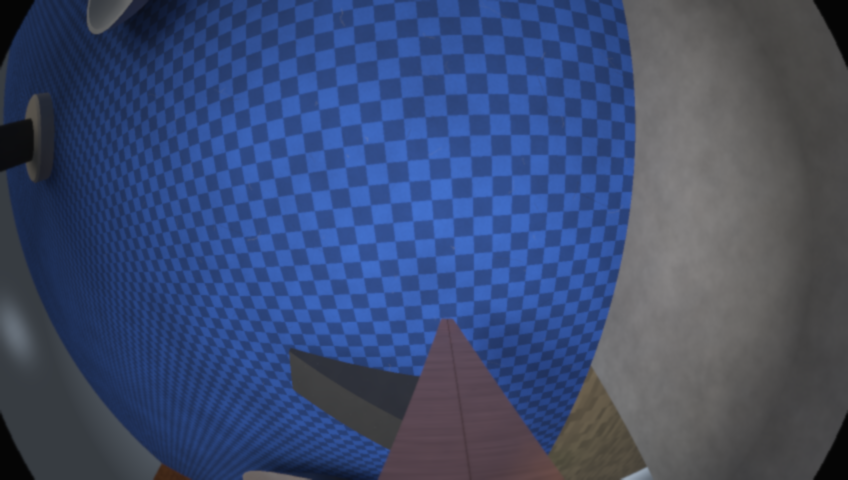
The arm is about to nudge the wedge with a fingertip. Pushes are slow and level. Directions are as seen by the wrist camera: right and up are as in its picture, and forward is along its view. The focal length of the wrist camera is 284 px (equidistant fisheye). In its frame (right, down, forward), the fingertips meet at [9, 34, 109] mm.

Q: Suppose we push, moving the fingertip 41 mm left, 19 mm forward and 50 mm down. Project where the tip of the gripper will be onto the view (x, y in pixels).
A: [362, 402]

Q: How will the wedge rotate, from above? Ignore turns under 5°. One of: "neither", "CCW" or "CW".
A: CCW

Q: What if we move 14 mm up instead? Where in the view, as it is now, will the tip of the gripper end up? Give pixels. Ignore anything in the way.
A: [446, 290]

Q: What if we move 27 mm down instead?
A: [445, 384]

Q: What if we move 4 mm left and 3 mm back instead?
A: [436, 328]

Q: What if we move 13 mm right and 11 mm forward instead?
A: [473, 317]

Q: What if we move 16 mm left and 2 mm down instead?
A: [405, 330]
